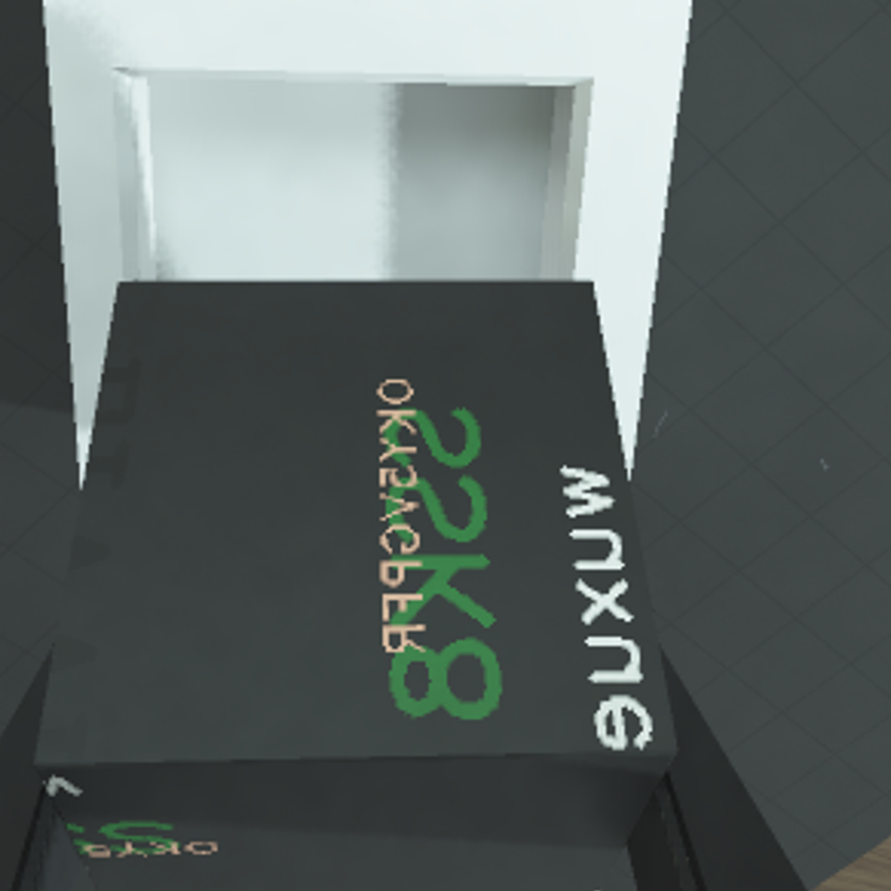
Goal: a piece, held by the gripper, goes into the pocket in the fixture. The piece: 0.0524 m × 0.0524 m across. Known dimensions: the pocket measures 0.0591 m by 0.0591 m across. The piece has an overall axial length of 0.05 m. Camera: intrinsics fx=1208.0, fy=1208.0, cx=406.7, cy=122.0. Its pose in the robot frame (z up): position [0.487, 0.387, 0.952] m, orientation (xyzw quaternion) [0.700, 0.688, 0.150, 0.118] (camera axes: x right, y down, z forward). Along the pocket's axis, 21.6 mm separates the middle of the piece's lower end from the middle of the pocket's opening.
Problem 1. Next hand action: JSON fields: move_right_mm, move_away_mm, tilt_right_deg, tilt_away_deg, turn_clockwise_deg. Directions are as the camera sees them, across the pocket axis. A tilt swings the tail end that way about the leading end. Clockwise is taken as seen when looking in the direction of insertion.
{"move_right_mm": -0.5, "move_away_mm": -5.7, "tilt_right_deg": 0, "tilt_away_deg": -22, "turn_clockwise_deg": 1}
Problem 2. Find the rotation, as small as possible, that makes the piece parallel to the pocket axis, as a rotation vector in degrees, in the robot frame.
[-1, -22, 0]
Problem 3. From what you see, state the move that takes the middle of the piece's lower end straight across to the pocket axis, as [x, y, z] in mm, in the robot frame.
[-5.7, -0.4, 0.0]
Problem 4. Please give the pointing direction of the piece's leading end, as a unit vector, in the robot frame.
[-0.38, 0.01, -0.92]
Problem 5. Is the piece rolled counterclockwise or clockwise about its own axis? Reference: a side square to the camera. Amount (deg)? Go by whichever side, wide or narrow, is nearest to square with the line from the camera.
Clockwise, 1°
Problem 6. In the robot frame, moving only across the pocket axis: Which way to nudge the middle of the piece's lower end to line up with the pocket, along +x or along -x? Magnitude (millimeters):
-x, 5.7 mm
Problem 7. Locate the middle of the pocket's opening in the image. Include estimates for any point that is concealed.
(350, 284)
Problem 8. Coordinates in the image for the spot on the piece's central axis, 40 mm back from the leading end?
(356, 749)
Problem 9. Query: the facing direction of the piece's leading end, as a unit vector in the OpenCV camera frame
[-0.03, -0.70, 0.72]
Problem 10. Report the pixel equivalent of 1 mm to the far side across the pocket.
6.3
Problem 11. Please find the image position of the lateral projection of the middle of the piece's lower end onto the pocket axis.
(351, 371)
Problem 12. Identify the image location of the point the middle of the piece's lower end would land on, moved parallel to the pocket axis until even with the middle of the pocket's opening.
(354, 319)
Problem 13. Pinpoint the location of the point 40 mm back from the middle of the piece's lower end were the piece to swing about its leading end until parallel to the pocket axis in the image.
(358, 658)
